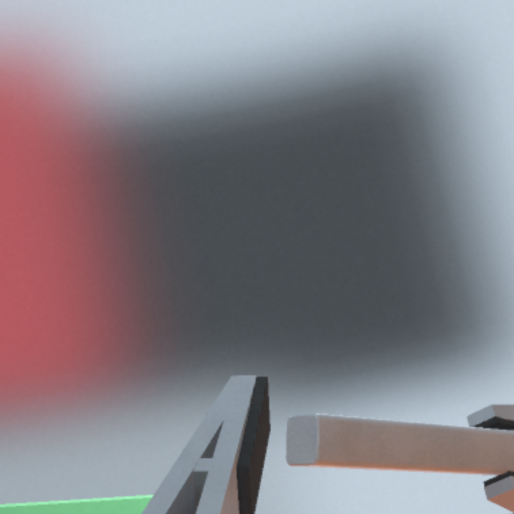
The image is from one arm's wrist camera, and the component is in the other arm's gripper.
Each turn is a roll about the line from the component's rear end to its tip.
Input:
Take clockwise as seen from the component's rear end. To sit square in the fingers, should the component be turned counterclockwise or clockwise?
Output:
clockwise

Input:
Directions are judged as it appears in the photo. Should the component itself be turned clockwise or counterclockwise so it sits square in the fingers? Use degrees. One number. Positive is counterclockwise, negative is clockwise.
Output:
+19.4
